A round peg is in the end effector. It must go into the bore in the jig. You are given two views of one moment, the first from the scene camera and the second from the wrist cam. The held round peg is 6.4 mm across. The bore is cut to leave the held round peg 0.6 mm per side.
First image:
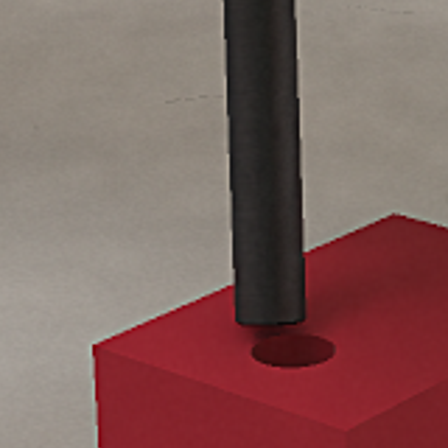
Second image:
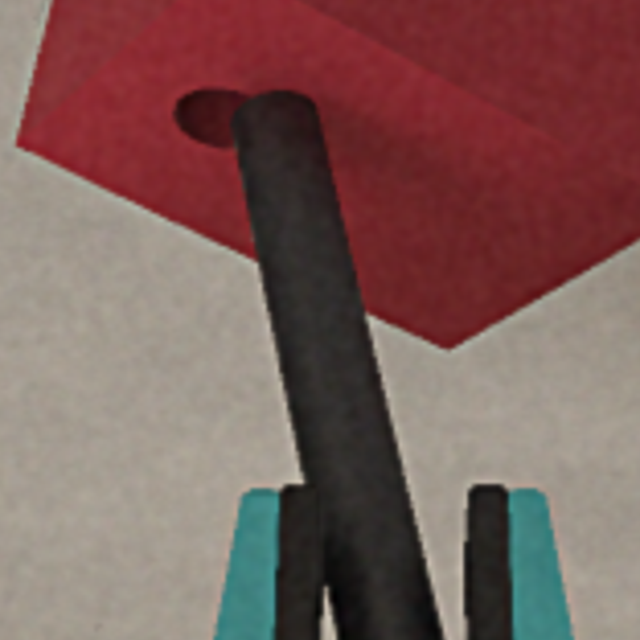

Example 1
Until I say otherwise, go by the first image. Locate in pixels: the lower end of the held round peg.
x=270, y=323
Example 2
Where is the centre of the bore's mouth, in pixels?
x=293, y=350
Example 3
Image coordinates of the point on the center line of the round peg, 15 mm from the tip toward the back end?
x=264, y=154
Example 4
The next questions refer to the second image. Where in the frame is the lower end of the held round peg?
x=273, y=115
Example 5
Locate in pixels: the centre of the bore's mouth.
x=223, y=119
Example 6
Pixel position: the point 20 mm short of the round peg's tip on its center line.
x=324, y=349
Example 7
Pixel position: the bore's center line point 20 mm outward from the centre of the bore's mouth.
x=181, y=356
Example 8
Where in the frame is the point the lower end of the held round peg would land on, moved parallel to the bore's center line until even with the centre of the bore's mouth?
x=275, y=104
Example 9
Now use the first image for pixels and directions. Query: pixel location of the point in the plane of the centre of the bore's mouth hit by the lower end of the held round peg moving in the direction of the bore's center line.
x=271, y=333
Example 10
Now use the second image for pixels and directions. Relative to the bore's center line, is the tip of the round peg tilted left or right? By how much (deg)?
Left, 17°
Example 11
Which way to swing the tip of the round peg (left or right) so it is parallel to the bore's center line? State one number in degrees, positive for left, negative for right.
-17
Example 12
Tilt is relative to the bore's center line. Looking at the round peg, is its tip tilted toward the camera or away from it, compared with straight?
away
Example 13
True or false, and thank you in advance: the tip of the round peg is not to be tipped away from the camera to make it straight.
True
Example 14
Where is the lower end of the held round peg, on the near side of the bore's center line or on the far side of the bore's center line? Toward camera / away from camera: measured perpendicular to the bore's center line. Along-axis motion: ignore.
Near side
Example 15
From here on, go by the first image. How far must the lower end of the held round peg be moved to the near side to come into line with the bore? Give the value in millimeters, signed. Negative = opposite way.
4
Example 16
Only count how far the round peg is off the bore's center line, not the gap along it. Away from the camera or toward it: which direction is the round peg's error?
Away from the camera.
